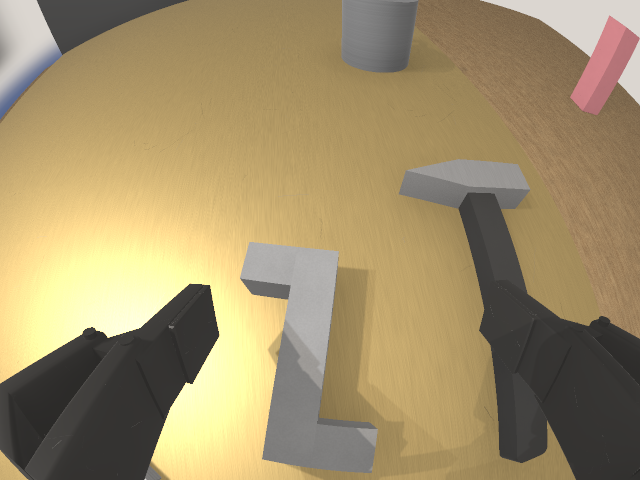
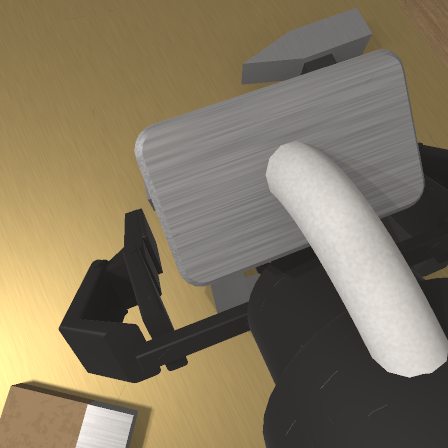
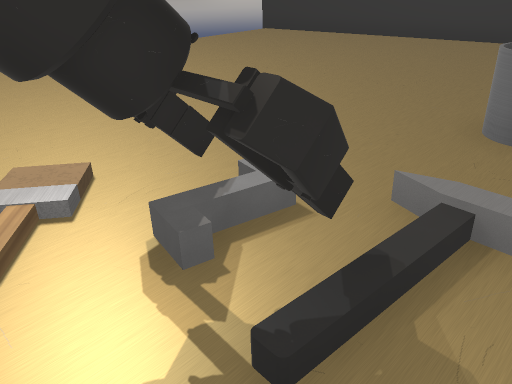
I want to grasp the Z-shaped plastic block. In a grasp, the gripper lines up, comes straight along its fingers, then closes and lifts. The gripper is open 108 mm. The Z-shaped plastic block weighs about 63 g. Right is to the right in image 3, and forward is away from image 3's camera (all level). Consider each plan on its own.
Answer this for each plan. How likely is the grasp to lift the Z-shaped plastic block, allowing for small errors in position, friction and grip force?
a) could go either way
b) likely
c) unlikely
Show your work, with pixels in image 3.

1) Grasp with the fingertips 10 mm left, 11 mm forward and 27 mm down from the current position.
Open fingertips: (201, 172) and (306, 227)
Their height above the table: 15 mm
Way in: clear.
The fingers overlap it by 24 mm from their tips.
Width at the pads: 20 mm
Once gripped, the pads press on it head-on.
Weight: about 63 g
Center of mass: (227, 203)
The pads can hold that.
Answer: b

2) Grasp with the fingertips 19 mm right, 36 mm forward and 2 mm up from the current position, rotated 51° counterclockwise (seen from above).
Open fingertips: (208, 145) and (367, 139)
Their height above the table: 43 mm
Way in: clear.
Between the pads: nothing. They close 15 mm to the side of it.
Answer: c

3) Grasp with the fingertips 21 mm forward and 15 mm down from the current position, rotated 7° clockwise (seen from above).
Open fingertips: (222, 151) and (313, 204)
Their height above the table: 26 mm
Way in: clear.
The fingers overlap it by 9 mm from their tips.
Width at the pads: 19 mm
Once gripped, the pads press on it head-on.
Weight: about 63 g
Center of mass: (227, 203)
The pads can hold that.
Answer: b
